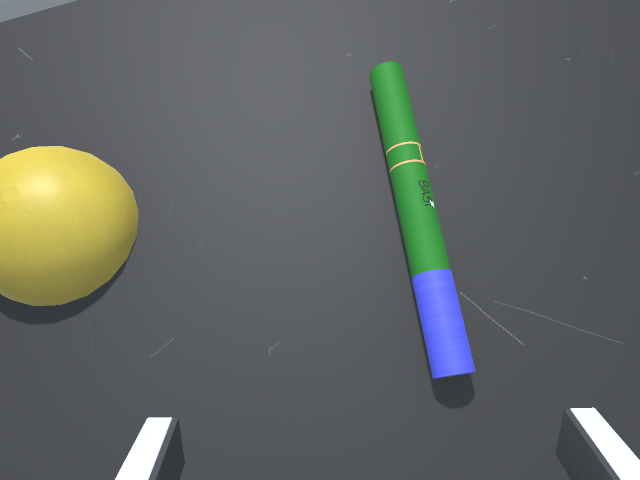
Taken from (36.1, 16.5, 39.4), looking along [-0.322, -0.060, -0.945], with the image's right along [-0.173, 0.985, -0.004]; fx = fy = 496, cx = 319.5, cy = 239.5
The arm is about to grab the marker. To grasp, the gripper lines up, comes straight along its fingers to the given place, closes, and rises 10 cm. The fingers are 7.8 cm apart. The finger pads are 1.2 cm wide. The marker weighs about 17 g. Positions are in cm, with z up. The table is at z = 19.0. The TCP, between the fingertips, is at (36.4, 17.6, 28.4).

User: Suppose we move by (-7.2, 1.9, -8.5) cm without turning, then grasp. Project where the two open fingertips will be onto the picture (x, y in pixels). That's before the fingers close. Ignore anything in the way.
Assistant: (327, 251) and (515, 247)

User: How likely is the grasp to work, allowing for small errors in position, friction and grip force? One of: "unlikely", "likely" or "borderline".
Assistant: likely
